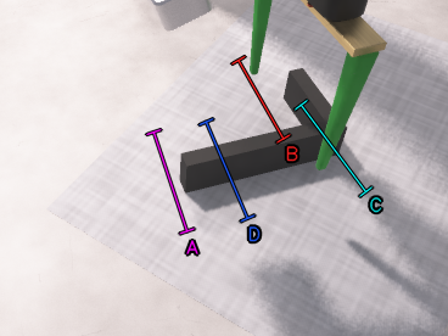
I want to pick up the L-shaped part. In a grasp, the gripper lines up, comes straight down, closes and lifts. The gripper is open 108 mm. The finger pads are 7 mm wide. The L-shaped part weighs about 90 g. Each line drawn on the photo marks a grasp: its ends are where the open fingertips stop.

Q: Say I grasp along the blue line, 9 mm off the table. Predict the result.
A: It's held firmly, and lifts cleanly.
